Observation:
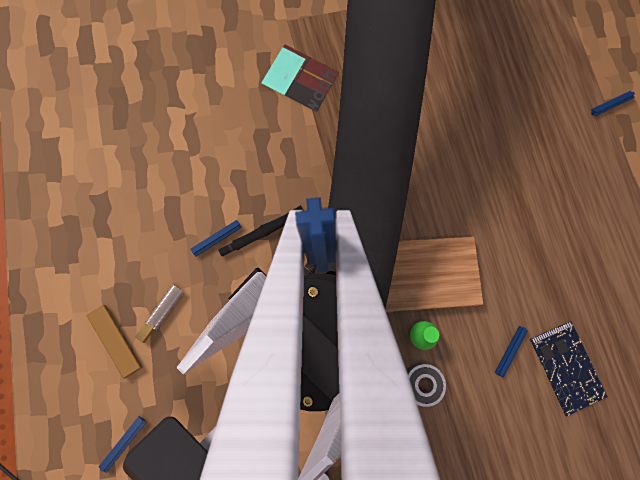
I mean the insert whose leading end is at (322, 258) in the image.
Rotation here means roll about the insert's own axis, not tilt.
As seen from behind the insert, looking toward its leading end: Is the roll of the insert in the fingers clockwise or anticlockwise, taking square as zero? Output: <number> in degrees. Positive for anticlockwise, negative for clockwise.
+6
